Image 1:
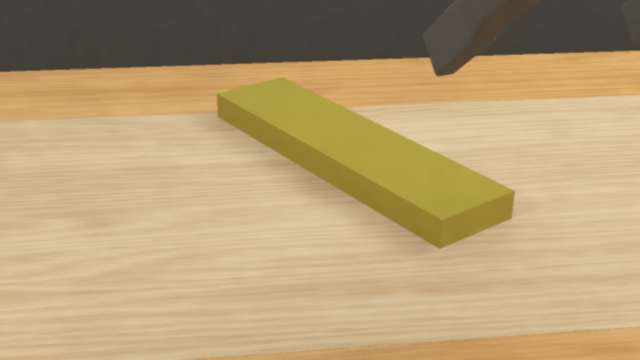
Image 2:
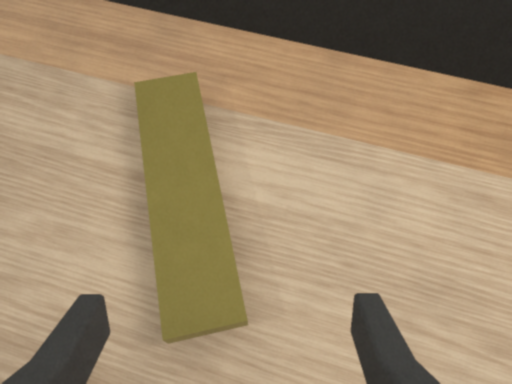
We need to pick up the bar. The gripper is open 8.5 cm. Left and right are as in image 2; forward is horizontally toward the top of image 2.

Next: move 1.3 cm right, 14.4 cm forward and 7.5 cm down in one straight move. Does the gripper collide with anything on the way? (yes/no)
yes

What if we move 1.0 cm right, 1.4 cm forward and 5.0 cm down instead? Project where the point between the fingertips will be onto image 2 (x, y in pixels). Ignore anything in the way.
(258, 304)

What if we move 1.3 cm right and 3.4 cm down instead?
(266, 330)

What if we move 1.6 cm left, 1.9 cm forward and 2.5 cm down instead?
(197, 278)

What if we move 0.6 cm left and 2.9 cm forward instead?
(215, 235)
